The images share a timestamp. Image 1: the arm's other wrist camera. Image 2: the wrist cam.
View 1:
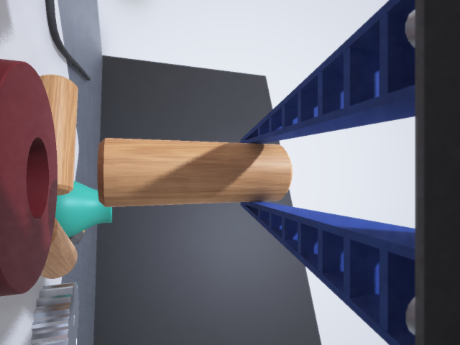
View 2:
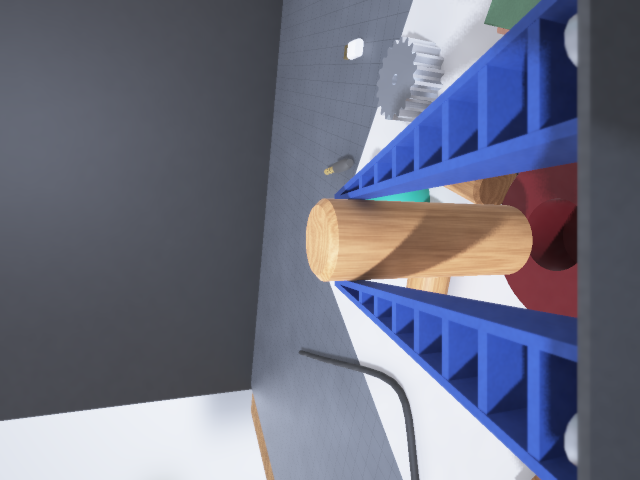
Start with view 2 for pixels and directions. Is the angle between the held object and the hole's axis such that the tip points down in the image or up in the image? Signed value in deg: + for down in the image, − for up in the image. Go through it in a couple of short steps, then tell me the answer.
Tip at [507, 239]
50 mm back along its center line: [385, 239]
If it were straight, that would be at [385, 239]
The difference has a component of 0.0 px down in the image
At about 3.13 px/mm, that's 0.0 / 3.13 = 0.0 mm
Its tail end leans asin(0.0 / 50) = 0° that way
Answer: 0

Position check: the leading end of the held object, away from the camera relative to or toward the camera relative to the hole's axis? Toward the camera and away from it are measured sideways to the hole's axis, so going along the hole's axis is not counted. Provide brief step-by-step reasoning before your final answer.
View 2: tip at [507, 239], hole at [554, 234]
View 1: tip at [99, 172], hole at [39, 178]
Let g be the gap along the axis, d the offset away from view 2's camera, and s the offset downward in view 2
s ≈ 1.9 mm
In view 2 it looks 14.5 mm out along the axis: 0.64 g + 0.77 d - 0.01 s = 14.5
In view 1 it looks 18.2 mm out along the axis: 0.97 g + 0.23 d = 18.2
Solving: g = 17.8 mm, d = 4.1 mm
Answer: away

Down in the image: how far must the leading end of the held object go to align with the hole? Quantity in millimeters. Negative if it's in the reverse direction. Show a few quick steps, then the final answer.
Tip at [507, 239], hole at [554, 234]
Gap along the axis ≈ 17.8 mm
Pushed straight in, it lands at [544, 239]
Its miss has a component of 5.2 px down in the image
Scale that way ≈ 2.69 px/mm
Offset = 5.2 / 2.69 = 1.9 mm
Answer: -1.9
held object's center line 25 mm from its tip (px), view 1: [170, 172]
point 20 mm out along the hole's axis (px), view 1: [105, 177]
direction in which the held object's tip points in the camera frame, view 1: [-0.94, 0.00, -0.34]
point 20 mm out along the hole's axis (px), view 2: [512, 234]
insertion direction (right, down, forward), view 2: [0.94, 0.00, 0.34]
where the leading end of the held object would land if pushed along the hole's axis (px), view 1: [42, 172]
